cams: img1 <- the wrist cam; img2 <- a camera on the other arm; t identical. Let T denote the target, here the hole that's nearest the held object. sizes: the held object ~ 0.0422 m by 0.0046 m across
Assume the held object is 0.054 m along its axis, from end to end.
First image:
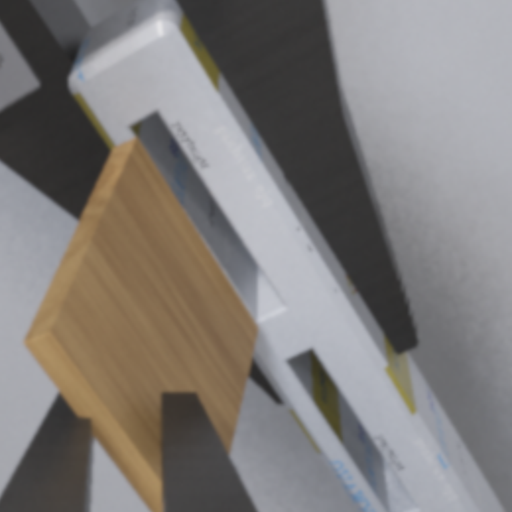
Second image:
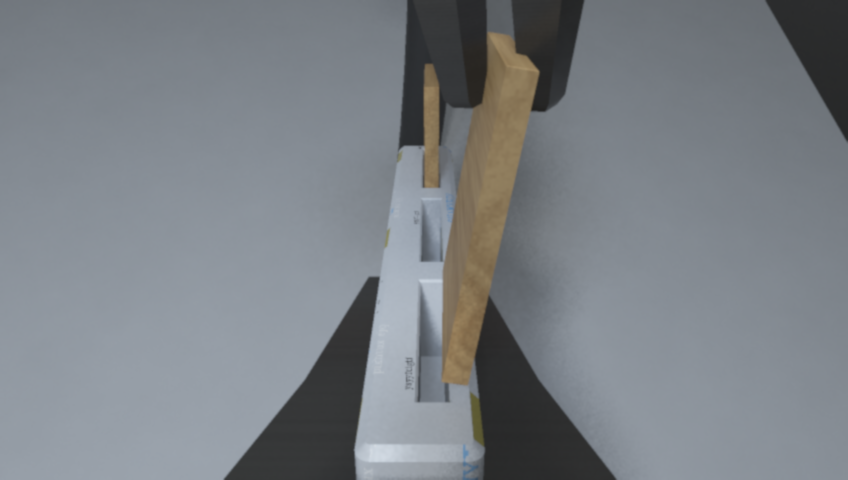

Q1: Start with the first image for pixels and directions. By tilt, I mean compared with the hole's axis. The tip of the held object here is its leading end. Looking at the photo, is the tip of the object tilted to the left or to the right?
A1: To the right.
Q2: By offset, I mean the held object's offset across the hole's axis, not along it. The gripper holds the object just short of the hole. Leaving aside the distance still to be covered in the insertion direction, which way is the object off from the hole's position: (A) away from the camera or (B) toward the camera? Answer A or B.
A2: A
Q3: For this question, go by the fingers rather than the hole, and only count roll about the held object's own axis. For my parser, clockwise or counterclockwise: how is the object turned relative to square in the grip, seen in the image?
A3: counterclockwise
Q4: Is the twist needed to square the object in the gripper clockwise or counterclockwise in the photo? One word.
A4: clockwise
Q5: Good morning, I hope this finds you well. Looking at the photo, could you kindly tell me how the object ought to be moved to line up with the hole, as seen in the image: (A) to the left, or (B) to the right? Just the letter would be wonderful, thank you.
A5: B
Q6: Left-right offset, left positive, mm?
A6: 3 mm
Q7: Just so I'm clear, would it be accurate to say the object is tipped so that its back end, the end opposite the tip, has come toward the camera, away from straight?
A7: No
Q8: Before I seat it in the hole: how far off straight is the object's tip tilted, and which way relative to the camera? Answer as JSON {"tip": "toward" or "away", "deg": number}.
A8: {"tip": "toward", "deg": 5.6}
